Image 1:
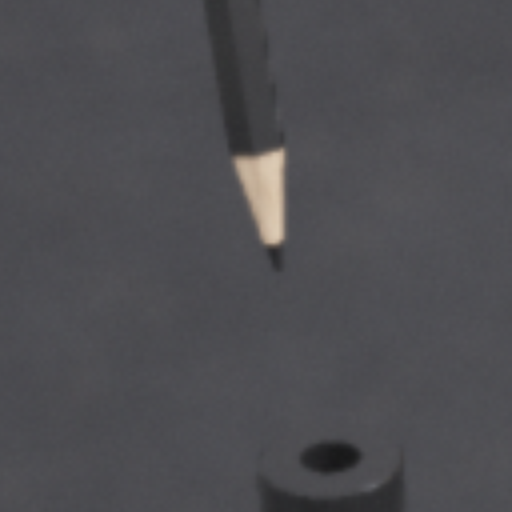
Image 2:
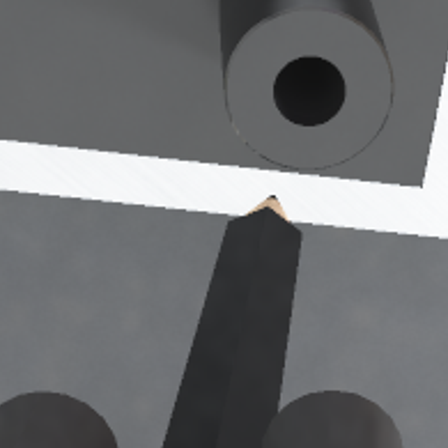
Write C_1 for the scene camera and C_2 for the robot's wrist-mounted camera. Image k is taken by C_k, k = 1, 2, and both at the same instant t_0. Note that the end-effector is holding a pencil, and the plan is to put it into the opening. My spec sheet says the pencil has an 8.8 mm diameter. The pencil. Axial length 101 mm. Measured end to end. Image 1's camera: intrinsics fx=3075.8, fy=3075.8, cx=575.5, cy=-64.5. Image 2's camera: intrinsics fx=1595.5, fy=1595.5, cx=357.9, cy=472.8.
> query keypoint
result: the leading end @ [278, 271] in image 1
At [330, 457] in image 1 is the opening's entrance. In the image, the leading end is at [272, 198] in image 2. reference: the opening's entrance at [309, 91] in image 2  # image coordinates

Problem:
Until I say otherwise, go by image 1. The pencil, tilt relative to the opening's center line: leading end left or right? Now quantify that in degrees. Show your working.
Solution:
Leading end at [278, 271]
30 mm back along its center line: [244, 75]
If it were straight, that would be at [267, 83]
The difference has a component of 22.9 px left
At about 6.98 px/mm, that's 22.9 / 6.98 = 3.3 mm
Its back end leans asin(3.3 / 30) = 6° that way, so its leading end points right
Answer: Right, 6 degrees
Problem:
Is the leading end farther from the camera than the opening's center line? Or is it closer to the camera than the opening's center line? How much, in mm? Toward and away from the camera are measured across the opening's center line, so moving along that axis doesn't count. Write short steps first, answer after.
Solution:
Image 1: leading end at [278, 271], opening at [330, 457]
Image 2: leading end at [272, 198], opening at [309, 91]
Let g be the gap along the axis, d the offset away from image 1's camera, and s the offset to the right in image 1
s ≈ -6.2 mm
In image 1 it looks 27.4 mm out along the axis: 0.87 g + 0.5 d = 27.4
In image 2 it looks 10.8 mm out along the axis: 0.36 g - 0.91 d + 0.21 s = 10.8
Solving: g = 31.9 mm, d = -0.7 mm
Answer: Closer, 0.7 mm
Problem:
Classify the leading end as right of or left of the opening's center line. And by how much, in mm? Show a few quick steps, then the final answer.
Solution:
Leading end at [278, 271], opening at [330, 457]
Gap along the axis ≈ 32.1 mm
Pushed straight in, it lands at [289, 462]
Its miss has a component of 41.6 px left
Scale that way ≈ 6.67 px/mm
Offset = 41.6 / 6.67 = 6.2 mm
Answer: Left, 6.2 mm
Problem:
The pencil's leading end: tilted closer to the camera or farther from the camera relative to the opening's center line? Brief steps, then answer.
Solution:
If it were straight, the pencil would be seen about 63° from end-on
It's seen about 72° from end-on
Its back end leans 72 - 63 = 9° farther from the camera, so its leading end points closer to the camera
Answer: Closer
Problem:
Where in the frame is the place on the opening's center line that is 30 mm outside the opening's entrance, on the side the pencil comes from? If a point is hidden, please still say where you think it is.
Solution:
[321, 279]
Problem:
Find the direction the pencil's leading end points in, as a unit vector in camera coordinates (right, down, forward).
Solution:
[0.14, 0.97, 0.21]
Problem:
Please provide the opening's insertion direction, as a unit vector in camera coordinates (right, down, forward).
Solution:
[0.02, 0.94, 0.35]
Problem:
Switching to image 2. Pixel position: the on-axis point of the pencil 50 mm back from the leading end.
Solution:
[239, 356]
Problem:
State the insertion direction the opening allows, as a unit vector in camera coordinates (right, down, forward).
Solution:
[-0.09, -0.56, 0.82]
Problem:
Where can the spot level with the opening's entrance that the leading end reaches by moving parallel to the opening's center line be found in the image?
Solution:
[261, 94]
